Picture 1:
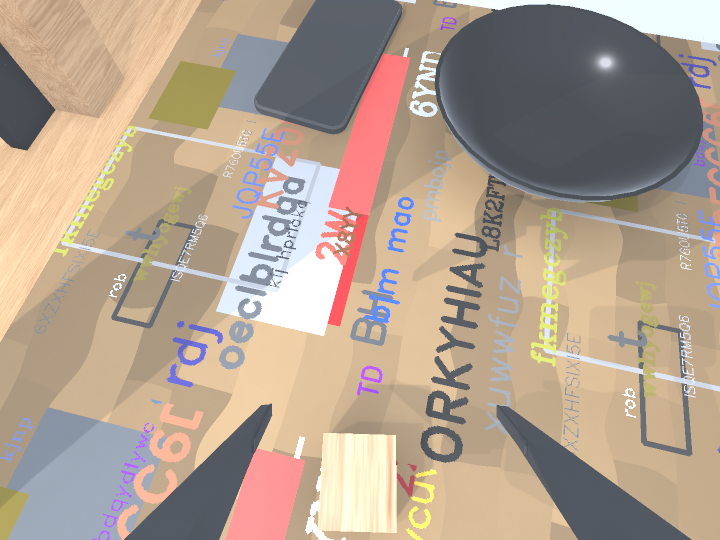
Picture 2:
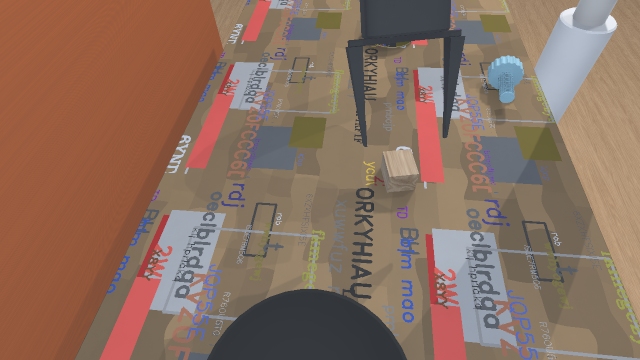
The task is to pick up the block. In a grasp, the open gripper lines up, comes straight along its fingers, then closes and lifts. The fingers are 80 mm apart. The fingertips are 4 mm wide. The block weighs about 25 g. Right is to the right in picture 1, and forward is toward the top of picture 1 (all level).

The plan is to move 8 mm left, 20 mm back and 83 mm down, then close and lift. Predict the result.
It's held firmly, and lifts cleanly.

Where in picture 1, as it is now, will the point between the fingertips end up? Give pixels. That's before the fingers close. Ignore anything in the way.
(359, 472)

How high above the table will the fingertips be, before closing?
7 mm
